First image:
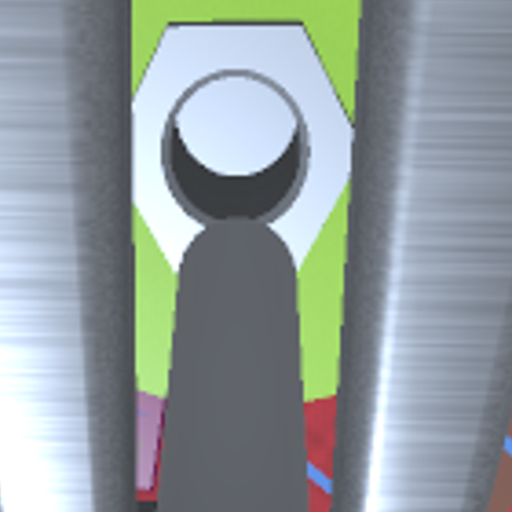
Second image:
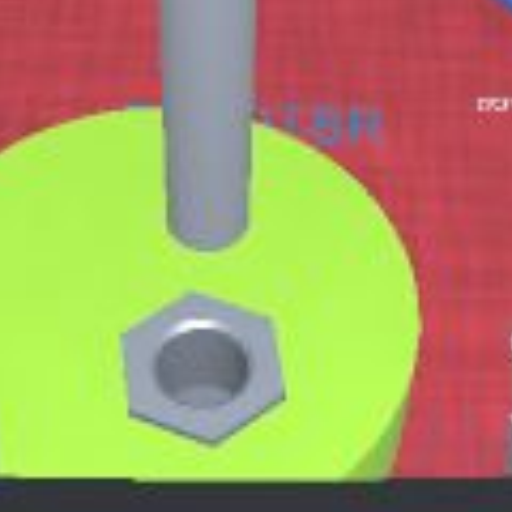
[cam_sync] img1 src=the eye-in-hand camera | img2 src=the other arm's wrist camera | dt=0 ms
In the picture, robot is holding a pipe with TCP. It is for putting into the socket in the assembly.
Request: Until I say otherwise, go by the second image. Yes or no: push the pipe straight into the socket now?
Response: Yes. It's lined up and straight, so push it straight in.
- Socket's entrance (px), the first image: (235, 153)
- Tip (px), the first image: (237, 281)
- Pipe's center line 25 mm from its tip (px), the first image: (235, 369)
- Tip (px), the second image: (207, 218)
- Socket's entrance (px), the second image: (202, 363)
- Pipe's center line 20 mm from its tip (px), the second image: (207, 134)
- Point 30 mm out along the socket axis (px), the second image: (200, 265)
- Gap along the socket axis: 43.3 mm
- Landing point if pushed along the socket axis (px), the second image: (209, 366)
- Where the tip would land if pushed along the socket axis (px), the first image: (240, 165)

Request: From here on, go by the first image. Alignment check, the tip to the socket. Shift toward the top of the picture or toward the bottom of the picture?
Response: Up

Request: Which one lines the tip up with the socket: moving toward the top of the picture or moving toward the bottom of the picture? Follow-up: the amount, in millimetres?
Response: Up, 1.3 mm
